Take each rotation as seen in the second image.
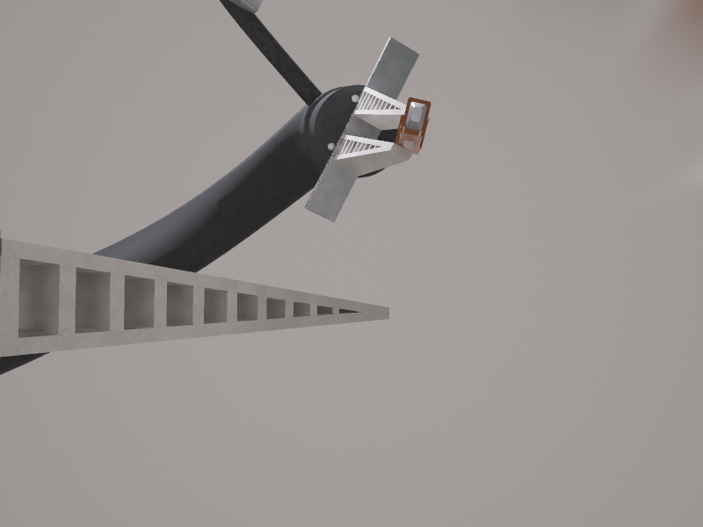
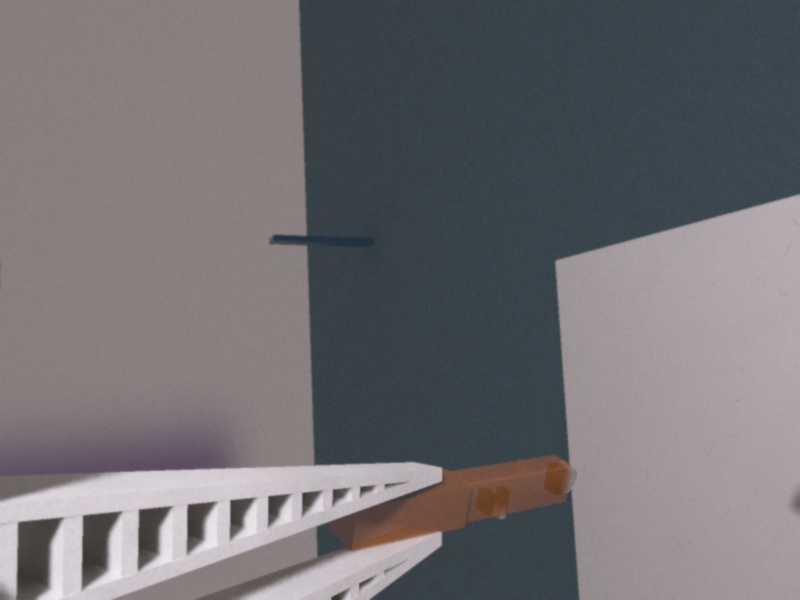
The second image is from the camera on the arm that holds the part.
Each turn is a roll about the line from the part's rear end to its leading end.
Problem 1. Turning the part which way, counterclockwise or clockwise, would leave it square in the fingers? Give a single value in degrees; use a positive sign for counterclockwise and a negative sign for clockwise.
+14
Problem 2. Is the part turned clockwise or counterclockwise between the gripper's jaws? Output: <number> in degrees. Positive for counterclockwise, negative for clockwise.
-14
